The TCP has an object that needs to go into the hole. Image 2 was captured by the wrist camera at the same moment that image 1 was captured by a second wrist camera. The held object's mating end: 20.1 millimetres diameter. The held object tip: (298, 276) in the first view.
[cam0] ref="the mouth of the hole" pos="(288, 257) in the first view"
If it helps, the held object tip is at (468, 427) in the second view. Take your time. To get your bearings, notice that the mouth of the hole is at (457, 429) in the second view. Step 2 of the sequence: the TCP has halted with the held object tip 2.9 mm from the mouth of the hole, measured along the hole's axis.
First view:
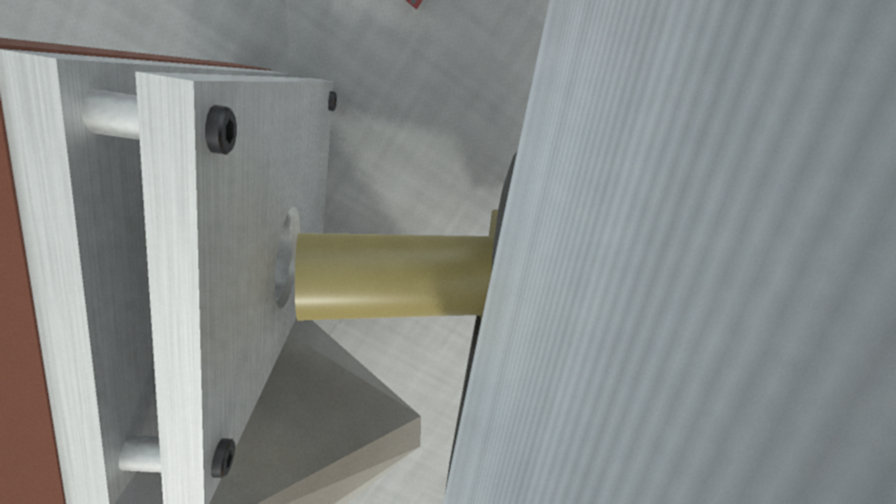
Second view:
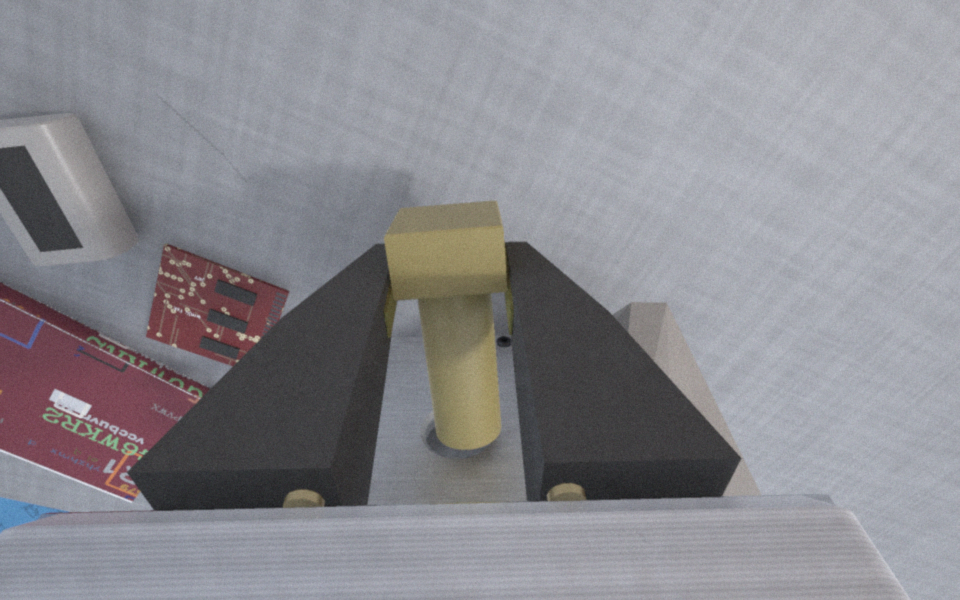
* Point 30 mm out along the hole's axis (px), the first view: (416, 272)
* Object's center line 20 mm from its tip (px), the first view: (385, 275)
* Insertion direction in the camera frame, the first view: [-0.98, -0.12, -0.13]
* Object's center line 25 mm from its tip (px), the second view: (461, 357)
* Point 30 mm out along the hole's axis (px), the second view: (454, 353)
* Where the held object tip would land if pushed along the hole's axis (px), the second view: (468, 434)
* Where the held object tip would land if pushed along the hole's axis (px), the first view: (285, 275)
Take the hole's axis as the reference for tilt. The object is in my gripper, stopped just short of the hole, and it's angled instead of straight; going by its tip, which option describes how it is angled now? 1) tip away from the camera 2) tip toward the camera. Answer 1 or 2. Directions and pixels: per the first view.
2
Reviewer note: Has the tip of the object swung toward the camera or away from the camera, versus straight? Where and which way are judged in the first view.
The tip has swung 5.7° toward the camera.
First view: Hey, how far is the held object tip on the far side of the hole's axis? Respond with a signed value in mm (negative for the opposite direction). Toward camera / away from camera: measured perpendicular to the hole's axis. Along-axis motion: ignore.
-1
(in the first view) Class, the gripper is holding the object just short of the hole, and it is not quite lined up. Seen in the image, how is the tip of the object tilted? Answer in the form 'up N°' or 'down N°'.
down 6.9°
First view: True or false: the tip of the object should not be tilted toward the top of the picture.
False
